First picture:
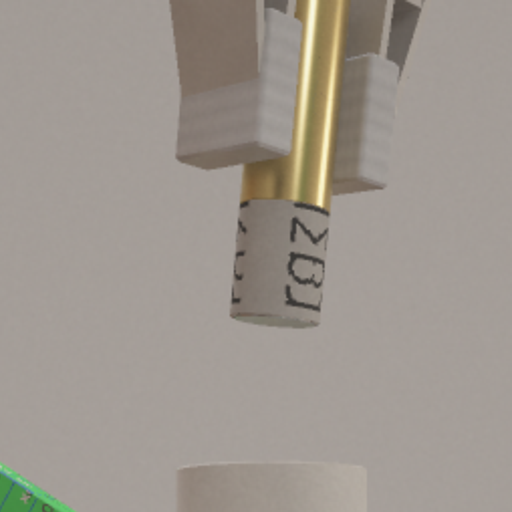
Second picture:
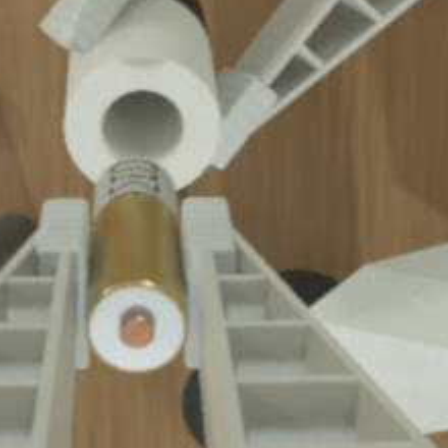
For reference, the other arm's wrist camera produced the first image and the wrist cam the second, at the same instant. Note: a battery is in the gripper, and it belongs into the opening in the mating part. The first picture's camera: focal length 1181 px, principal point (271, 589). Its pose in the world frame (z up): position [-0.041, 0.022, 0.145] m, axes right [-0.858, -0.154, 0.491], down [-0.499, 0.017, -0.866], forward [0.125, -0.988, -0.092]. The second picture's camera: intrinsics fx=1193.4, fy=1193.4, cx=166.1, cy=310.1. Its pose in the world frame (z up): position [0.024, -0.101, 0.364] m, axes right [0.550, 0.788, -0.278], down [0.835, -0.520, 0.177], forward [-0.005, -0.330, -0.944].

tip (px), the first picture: (274, 322)
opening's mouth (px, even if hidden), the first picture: (271, 469)
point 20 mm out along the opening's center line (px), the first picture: (271, 341)
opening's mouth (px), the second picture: (142, 129)
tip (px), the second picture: (135, 195)
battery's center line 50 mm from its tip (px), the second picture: (136, 329)
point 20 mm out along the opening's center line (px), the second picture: (144, 179)
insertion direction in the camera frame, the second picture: [-0.03, -0.57, 0.82]
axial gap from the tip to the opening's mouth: 23.4 mm
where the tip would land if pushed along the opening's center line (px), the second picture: (134, 135)
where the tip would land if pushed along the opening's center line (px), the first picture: (274, 470)
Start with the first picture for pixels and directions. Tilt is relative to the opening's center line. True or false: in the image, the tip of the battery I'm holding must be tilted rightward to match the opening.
True
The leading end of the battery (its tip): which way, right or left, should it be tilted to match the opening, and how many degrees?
Right, 5°
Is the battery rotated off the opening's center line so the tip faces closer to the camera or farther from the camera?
farther
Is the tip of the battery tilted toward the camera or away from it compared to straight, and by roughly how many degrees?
Away from the camera, 5°
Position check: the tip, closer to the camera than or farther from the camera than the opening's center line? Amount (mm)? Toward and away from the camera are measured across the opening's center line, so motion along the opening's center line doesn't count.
farther, 2.0 mm
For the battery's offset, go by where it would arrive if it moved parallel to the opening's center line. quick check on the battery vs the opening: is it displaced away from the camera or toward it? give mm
away from the camera, 2.0 mm
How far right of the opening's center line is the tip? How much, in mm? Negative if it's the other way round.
+0.4
